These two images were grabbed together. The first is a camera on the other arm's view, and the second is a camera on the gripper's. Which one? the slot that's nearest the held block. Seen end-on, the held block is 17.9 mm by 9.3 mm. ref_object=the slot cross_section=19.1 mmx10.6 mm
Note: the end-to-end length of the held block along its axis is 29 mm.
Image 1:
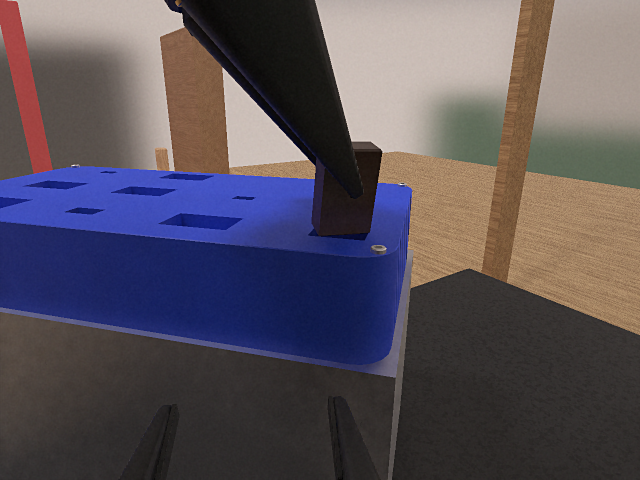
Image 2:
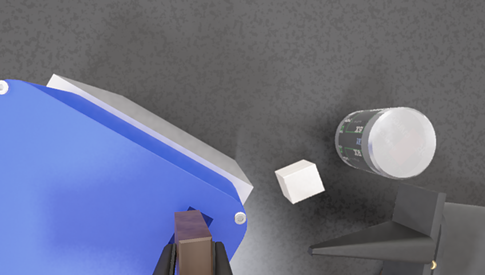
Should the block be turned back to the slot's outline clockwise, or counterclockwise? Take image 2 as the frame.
clockwise

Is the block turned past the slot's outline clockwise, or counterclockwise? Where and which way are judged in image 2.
counterclockwise

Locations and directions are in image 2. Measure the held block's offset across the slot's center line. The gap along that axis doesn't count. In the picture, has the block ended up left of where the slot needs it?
Yes

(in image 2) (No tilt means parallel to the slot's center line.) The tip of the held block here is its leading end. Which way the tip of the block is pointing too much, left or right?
It points too much to the left.

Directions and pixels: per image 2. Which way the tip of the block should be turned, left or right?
It should be turned to the right.

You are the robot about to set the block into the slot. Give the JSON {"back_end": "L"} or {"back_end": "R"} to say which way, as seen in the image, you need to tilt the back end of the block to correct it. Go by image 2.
{"back_end": "L"}

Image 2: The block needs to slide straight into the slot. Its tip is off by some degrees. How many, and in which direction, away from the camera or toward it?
4 degrees, away from the camera.

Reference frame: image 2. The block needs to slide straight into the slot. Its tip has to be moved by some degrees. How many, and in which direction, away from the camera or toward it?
4 degrees, toward the camera.

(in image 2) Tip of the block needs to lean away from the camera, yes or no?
No
